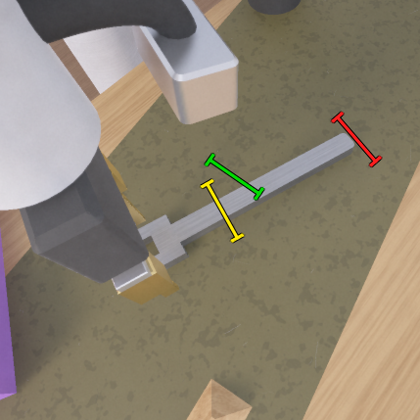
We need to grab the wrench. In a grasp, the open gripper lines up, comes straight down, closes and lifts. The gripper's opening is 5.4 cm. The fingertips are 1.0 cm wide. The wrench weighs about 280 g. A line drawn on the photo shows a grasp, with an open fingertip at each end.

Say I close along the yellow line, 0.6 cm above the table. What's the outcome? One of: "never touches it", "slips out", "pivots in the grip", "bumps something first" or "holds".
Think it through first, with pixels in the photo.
Open fingertips: (207, 183) and (237, 237)
Way in: clear.
The fingers overlap it by 0.3 cm from their tips.
Width at the pads: 1.6 cm
Once gripped, the pads press on it head-on.
Weight: about 280 g
Center of mass: (236, 203), 1.3 cm horizontally from the middle of where it's gripped
The pads can hold that.
Answer: holds
